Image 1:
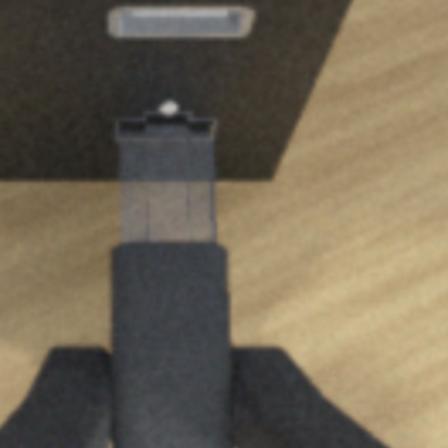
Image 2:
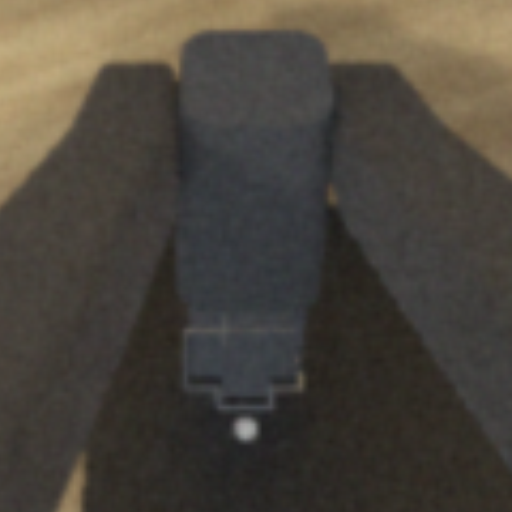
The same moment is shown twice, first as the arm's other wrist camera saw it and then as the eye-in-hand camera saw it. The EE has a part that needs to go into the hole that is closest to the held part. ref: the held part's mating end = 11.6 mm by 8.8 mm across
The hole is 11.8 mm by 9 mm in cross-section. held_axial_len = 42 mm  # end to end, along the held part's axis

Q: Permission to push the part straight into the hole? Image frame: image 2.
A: Yes. It's lined up and straight, so guide it straight in.
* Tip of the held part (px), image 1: (165, 140)
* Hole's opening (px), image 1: (165, 130)
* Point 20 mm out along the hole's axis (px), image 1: (168, 282)
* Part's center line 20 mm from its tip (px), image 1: (168, 292)
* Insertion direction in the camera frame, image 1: [0.00, -0.95, 0.32]
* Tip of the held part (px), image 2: (243, 351)
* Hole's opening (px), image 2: (242, 358)
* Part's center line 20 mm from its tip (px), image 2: (248, 230)
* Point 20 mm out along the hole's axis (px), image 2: (248, 238)
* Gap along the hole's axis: 1.3 mm
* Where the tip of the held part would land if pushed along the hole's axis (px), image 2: (242, 359)
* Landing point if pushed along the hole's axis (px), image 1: (165, 130)
